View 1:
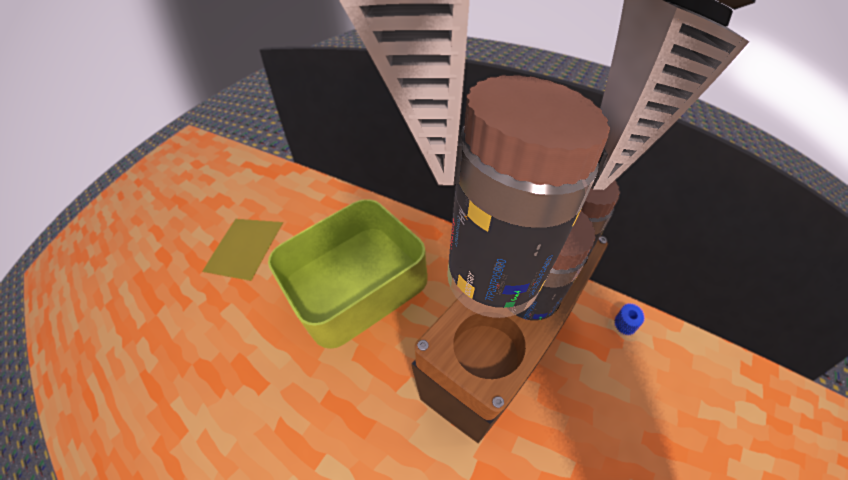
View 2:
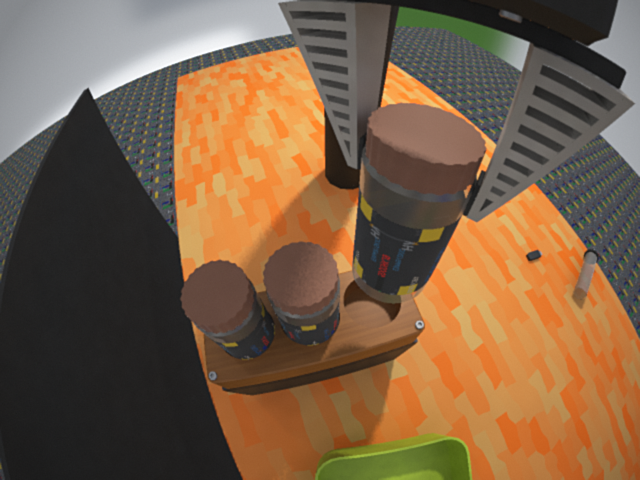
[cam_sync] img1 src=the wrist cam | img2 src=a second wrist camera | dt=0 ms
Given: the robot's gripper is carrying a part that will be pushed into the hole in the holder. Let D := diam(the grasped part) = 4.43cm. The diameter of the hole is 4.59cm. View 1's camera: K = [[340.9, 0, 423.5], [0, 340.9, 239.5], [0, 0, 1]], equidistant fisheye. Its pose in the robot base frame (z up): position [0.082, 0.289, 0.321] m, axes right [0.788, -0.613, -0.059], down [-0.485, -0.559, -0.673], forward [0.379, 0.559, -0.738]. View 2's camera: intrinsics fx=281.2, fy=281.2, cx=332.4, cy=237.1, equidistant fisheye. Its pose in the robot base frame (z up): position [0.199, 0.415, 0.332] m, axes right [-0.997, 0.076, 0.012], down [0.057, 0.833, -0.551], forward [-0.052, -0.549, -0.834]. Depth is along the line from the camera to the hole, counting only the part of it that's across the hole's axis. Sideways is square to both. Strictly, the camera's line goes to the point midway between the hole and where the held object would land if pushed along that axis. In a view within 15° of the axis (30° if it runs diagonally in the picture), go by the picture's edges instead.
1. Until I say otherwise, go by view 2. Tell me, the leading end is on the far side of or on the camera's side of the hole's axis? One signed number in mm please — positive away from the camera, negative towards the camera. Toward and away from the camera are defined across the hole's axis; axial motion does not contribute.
-9.3
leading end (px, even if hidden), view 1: (494, 277)
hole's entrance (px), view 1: (490, 344)
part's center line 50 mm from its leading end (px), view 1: (516, 201)
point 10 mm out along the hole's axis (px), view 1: (492, 337)
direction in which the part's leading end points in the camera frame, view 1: [0.00, 0.62, 0.78]
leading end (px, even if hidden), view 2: (390, 269)
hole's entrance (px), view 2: (372, 300)
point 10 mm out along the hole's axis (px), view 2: (374, 294)
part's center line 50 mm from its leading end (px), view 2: (408, 207)
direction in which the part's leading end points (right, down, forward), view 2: [0.00, 0.62, 0.78]
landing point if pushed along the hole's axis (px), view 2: (376, 312)
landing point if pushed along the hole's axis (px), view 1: (477, 333)

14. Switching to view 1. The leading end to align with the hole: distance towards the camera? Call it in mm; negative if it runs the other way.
4.1
